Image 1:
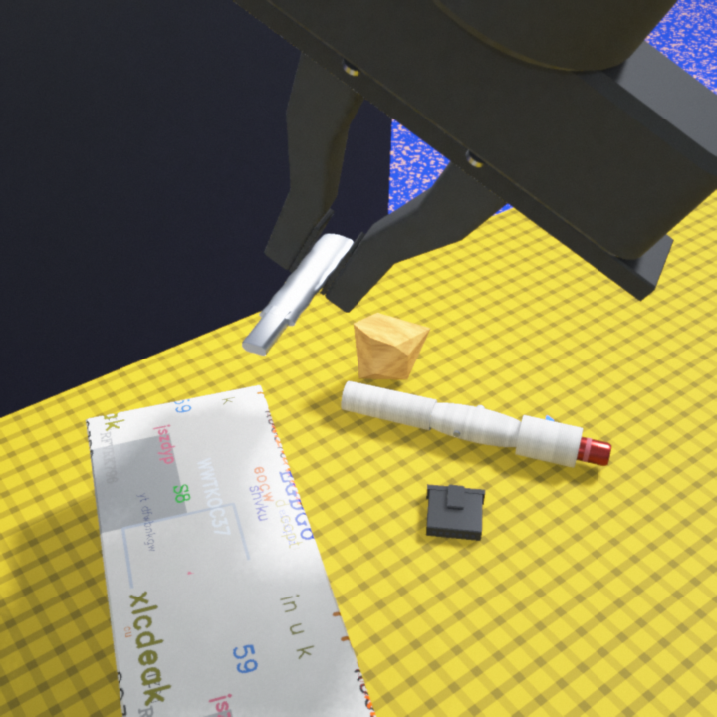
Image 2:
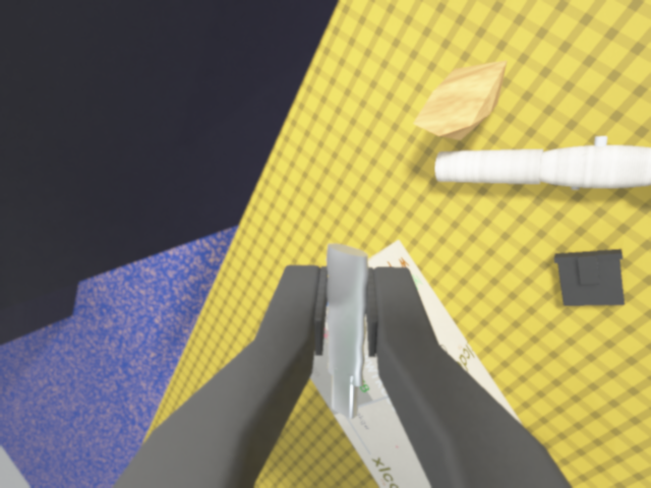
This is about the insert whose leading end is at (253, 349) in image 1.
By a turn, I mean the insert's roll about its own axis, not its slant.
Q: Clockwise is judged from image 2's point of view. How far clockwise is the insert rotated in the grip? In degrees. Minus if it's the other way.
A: 31.7

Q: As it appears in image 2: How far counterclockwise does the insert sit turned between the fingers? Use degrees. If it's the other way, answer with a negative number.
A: -31.7

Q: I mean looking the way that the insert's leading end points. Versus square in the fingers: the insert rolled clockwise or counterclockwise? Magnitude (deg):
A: clockwise, 31.7°
